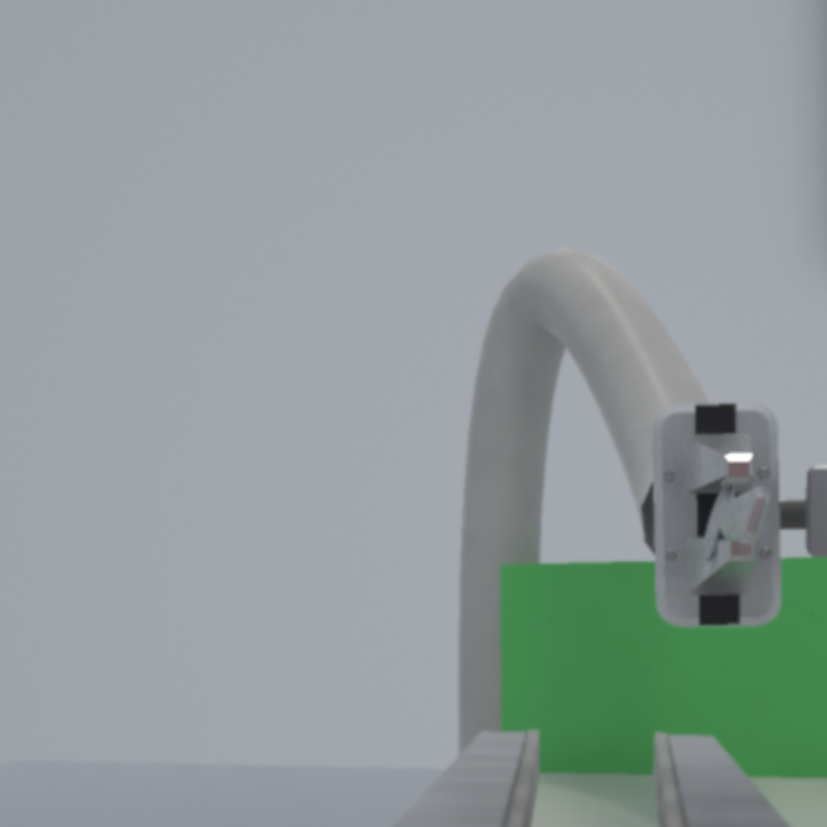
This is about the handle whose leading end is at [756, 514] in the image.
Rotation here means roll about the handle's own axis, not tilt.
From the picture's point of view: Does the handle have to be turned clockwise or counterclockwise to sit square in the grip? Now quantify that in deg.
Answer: 18.7° counterclockwise
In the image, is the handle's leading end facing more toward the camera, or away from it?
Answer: toward
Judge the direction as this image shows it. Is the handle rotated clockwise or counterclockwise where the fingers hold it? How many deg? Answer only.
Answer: 18.7° clockwise
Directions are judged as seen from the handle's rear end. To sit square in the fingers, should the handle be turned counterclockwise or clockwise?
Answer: clockwise
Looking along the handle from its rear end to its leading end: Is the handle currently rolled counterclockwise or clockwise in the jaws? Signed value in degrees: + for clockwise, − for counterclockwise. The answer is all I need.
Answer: -18.7
